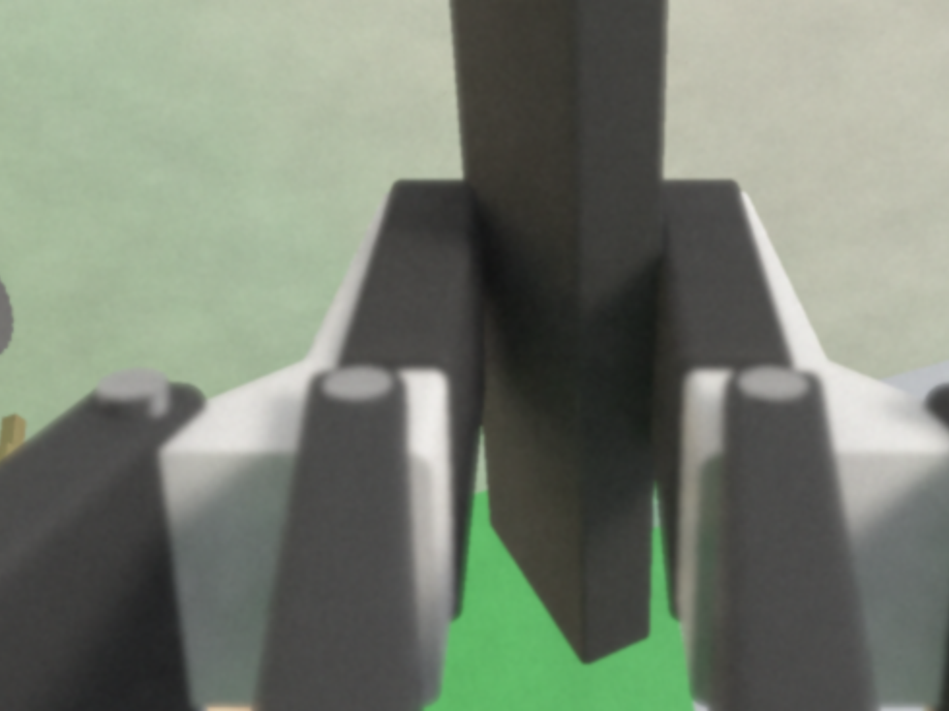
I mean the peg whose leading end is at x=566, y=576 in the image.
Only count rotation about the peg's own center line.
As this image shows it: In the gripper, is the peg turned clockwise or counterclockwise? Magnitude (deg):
Counterclockwise, 28°
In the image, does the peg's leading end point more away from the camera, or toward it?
Away
